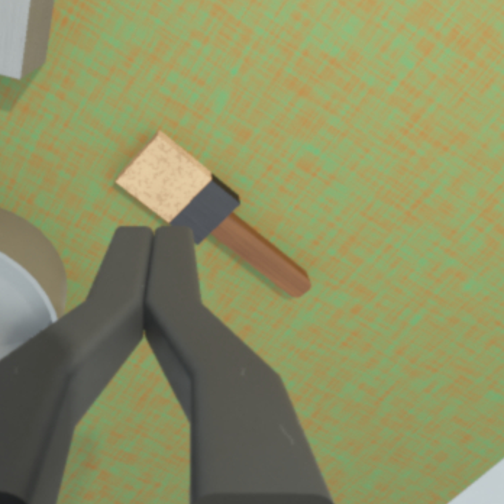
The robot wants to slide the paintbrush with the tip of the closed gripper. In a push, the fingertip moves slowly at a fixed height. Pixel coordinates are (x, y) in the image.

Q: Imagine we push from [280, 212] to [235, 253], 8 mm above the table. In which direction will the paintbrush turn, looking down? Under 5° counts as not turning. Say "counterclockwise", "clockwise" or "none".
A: clockwise
